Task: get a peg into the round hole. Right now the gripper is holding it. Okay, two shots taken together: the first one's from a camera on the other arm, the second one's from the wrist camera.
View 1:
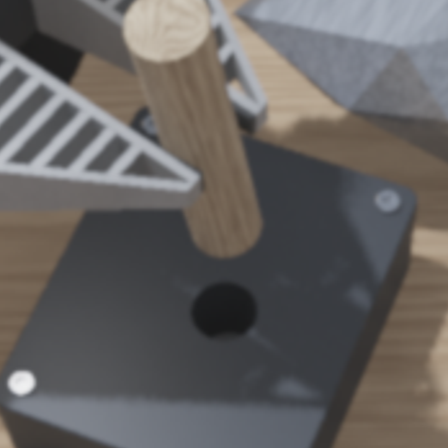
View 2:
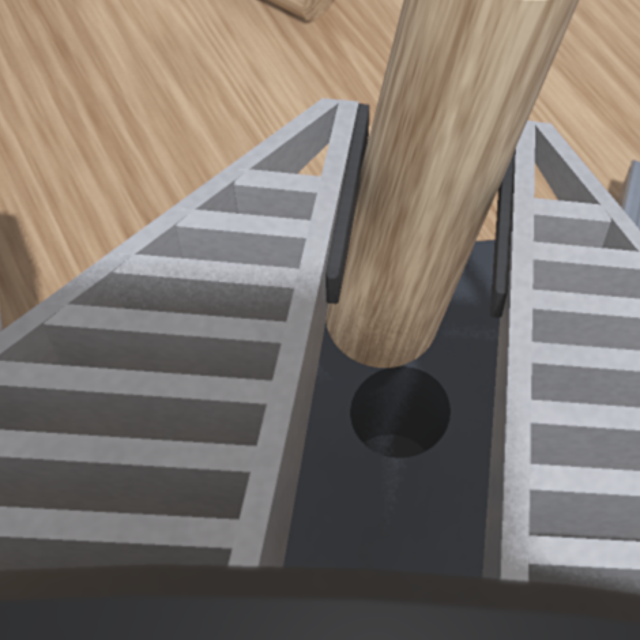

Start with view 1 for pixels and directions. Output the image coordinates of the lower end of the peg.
(226, 226)
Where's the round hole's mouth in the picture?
(224, 311)
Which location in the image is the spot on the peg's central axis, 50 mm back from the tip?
(177, 58)
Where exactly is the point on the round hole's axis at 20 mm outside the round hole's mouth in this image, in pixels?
(219, 256)
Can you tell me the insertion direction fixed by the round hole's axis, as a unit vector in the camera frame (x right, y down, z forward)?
[0.03, 0.36, 0.93]
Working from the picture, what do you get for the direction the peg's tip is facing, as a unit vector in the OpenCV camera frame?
[0.14, 0.31, 0.94]
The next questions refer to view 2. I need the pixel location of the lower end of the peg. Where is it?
(382, 315)
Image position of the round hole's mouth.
(400, 410)
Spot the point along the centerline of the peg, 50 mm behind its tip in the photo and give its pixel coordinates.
(484, 15)
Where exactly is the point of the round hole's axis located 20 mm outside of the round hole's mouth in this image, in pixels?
(415, 331)
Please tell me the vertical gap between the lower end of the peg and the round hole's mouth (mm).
24 mm
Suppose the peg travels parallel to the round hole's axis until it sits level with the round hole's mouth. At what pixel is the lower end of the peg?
(369, 415)
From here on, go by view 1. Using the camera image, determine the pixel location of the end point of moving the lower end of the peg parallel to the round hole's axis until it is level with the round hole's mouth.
(232, 294)
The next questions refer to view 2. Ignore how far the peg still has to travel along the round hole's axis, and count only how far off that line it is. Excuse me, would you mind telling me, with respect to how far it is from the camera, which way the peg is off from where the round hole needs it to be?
Too near the camera
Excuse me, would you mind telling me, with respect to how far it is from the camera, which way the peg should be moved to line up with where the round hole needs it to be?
Farther from the camera
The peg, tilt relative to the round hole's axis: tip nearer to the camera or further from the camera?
Further
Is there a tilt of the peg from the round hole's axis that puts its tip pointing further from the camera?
Yes
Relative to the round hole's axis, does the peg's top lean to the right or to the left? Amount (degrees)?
Right, 6°
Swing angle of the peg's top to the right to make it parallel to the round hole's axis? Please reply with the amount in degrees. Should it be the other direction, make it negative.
-6
